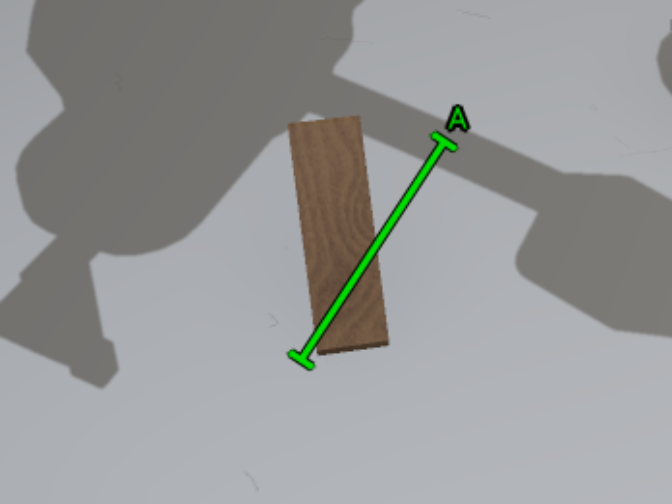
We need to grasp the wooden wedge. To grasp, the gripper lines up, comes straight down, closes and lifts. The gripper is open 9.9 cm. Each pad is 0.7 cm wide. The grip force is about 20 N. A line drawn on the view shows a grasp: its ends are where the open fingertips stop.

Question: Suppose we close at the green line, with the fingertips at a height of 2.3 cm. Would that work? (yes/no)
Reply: no
